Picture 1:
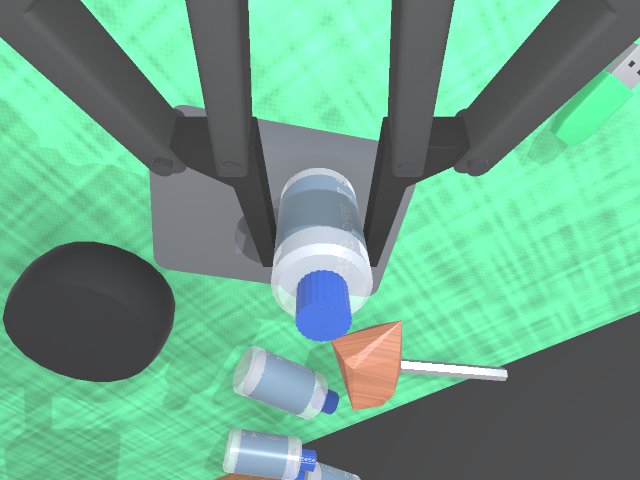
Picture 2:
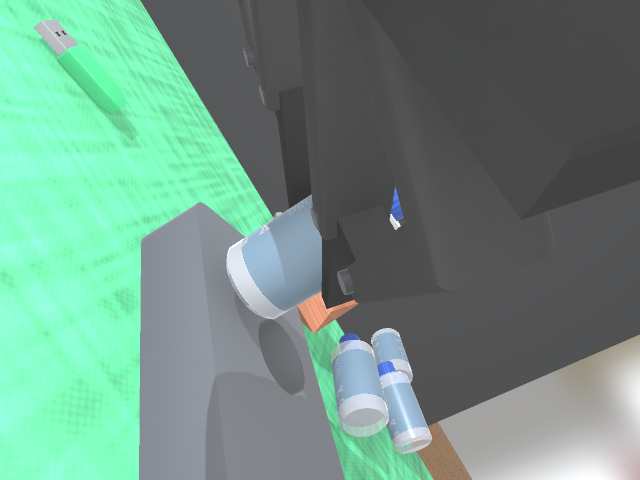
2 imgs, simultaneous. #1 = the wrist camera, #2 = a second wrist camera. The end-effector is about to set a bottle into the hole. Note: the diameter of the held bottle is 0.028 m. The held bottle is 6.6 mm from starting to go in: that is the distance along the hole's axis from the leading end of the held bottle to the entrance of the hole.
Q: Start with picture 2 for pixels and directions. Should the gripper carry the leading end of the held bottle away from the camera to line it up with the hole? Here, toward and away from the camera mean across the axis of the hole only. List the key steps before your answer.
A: Picture 2: leading end at (250, 284), hole at (282, 355)
Picture 1: leading end at (318, 200), hole at (270, 237)
Let g be the gap along the axis, d the offset away from picture 2's camera, and s the offset downward in picture 2
s ≈ -26.9 mm
In picture 2 it looks 0.1 mm out along the axis: 0.92 g + 0.4 d + 0.04 s = 0.1
In picture 1 it looks 15.5 mm across the axis (right is positive): 0.56 d - 0.83 s = 15.5
Solving: g = 6.6 mm, d = -12.2 mm
Answer: Yes
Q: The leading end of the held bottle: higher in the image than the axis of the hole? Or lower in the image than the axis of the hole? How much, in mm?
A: Higher, 26.9 mm
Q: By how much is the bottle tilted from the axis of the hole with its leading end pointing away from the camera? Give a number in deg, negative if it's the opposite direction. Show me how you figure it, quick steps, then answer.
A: If it were straight, the bottle would be seen about 67° from end-on
It's seen about 66° from end-on
Its rear end leans 67 - 66 = 1° toward the camera, so its leading end points away from the camera
Answer: +1
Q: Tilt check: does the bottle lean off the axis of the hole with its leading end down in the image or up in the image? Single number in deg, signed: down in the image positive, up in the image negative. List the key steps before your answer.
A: Leading end at (250, 284)
50 mm back along its center line: (378, 205)
If it were straight, that would be at (381, 209)
The difference has a component of 4.8 px up in the image
At about 3.22 px/mm, that's 4.8 / 3.22 = 1.5 mm
Its rear end leans asin(1.5 / 50) = 2° that way, so its leading end points down in the image
Answer: +2
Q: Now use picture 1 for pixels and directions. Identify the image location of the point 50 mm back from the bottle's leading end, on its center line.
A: (322, 285)
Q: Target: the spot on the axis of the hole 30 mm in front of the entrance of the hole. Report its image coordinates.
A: (262, 285)
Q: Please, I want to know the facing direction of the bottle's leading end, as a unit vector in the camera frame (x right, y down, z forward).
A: [-0.03, -0.55, 0.83]
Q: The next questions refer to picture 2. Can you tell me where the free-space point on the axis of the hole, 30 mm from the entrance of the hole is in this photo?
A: (354, 318)
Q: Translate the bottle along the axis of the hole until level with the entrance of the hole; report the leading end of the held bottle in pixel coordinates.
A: (234, 293)
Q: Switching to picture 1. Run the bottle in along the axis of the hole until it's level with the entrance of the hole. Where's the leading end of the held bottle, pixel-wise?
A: (318, 191)
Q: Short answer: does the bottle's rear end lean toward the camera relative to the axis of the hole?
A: Yes
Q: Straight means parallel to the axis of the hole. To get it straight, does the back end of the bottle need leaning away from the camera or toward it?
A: Away from the camera
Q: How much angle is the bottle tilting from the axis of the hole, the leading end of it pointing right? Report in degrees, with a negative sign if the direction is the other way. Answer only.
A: -1
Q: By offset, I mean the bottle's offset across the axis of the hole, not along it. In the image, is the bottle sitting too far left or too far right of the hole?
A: Right
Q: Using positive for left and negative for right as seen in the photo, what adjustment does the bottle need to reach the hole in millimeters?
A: +17.6 mm
